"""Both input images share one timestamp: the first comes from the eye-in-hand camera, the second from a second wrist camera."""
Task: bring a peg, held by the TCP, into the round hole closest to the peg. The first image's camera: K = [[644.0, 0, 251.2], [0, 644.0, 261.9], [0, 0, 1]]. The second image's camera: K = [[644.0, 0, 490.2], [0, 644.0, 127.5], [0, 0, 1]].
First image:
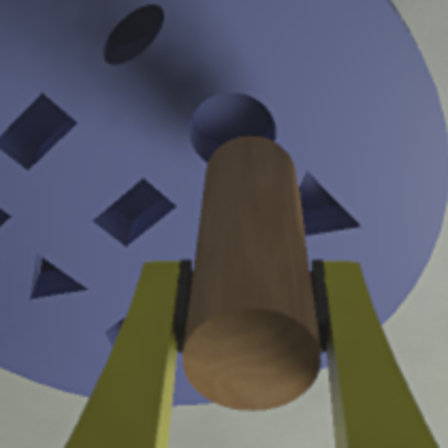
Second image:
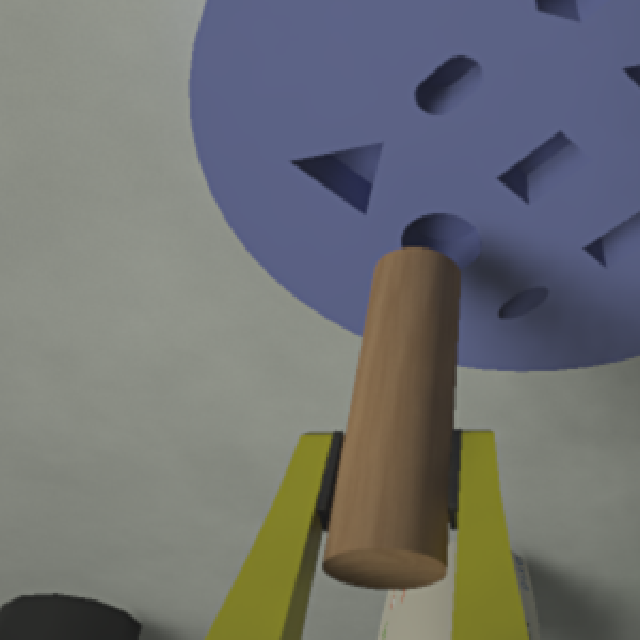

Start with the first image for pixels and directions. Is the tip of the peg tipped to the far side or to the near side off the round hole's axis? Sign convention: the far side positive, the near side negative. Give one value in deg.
5
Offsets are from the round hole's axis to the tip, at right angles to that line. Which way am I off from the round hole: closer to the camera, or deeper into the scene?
Deeper into the scene.
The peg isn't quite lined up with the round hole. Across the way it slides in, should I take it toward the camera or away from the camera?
toward
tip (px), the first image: (251,178)
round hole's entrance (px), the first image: (232,133)
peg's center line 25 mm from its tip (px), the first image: (251,238)
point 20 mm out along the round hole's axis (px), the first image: (230,179)
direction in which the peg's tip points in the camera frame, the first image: [0.00, -0.56, 0.83]
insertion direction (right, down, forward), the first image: [0.00, -0.64, 0.77]
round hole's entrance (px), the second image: (441,243)
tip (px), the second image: (417,275)
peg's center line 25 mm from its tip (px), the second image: (406,375)
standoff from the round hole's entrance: 14.1 mm
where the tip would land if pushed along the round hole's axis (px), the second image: (423,233)
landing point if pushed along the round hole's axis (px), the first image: (250,146)
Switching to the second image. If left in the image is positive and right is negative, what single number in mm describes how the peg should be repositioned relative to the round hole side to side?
-4.8 mm
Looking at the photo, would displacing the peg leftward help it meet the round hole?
No
